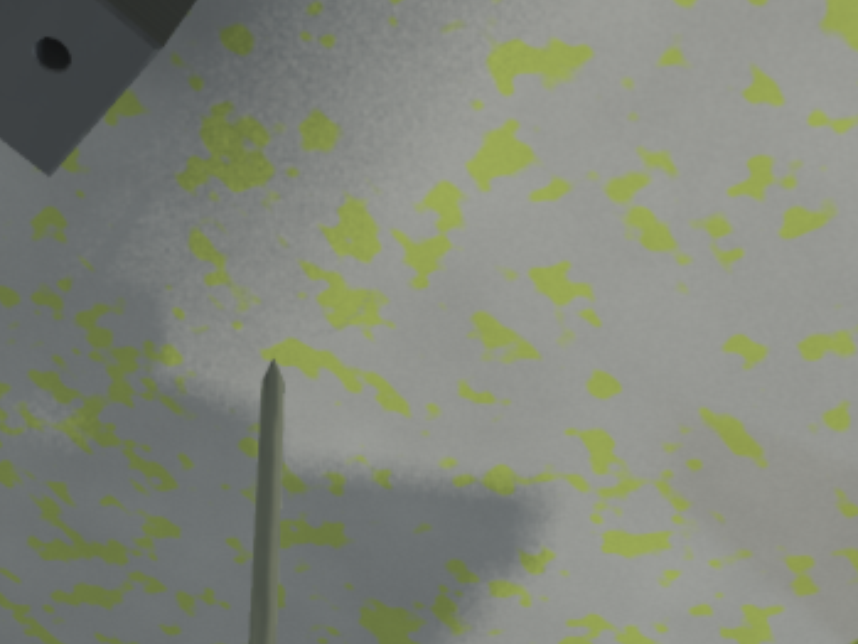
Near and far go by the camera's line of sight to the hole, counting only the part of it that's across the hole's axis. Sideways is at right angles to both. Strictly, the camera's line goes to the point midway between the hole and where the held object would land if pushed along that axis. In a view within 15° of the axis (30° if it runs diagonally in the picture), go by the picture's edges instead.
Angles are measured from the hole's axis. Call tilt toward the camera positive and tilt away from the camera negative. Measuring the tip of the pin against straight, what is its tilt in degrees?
-10°

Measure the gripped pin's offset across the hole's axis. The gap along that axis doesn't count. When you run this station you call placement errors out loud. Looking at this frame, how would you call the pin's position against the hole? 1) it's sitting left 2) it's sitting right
2

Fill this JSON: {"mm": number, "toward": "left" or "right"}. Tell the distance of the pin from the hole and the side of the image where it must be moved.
{"mm": 33.2, "toward": "left"}

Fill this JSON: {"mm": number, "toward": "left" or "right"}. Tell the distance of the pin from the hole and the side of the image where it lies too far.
{"mm": 33.2, "toward": "right"}

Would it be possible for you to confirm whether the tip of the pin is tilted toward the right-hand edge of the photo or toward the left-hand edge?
It is tilted toward the left-hand edge.

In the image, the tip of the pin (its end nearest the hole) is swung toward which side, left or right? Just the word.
left

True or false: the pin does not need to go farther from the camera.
False

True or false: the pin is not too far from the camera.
True
